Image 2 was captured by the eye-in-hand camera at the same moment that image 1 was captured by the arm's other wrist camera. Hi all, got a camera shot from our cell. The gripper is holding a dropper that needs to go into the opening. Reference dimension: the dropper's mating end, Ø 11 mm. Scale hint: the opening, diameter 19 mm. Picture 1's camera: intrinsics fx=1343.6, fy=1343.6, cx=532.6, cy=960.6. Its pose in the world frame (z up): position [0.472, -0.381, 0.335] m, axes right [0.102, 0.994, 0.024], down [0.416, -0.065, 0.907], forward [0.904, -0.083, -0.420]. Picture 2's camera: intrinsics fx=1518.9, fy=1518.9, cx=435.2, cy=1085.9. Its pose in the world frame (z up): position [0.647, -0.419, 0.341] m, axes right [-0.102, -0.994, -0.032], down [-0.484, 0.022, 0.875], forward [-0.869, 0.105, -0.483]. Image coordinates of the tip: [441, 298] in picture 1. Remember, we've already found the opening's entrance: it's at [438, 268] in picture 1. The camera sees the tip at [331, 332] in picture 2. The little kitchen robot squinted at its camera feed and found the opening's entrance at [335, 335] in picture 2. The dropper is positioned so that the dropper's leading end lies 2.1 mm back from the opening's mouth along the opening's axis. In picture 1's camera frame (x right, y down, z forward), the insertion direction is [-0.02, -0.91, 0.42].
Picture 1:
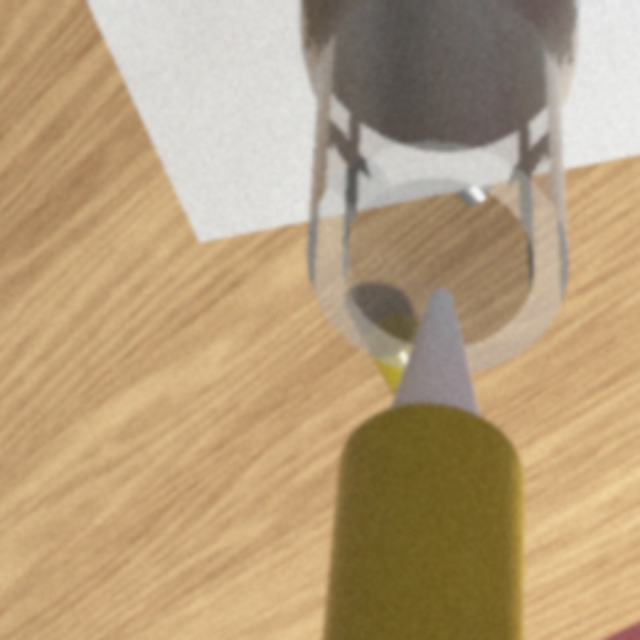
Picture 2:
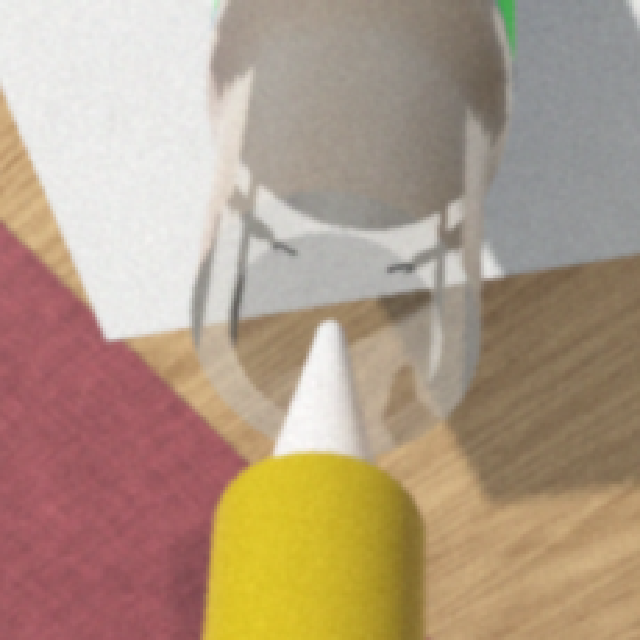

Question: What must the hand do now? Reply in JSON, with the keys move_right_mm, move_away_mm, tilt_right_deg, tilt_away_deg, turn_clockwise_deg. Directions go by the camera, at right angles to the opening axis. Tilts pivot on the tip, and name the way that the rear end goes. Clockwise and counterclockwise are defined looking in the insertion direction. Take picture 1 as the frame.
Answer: {"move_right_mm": -0.3, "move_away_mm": -1.7, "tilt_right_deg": 2, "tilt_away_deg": 2, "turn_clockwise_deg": 0}
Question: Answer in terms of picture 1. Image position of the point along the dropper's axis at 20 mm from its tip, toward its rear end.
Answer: [433, 442]
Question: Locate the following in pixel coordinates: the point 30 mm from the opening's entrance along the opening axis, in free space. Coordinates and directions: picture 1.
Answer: [436, 500]
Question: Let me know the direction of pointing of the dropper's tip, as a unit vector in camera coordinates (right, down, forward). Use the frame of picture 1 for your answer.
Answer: [0.00, -0.89, 0.45]
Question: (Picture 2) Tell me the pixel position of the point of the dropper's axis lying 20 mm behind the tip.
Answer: [322, 496]
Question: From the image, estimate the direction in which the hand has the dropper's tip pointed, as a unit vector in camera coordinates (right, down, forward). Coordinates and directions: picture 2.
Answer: [0.00, -0.89, 0.45]
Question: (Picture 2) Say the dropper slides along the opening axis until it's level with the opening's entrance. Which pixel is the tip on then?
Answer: [333, 317]
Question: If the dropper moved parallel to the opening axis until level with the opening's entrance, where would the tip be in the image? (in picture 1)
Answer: [441, 283]
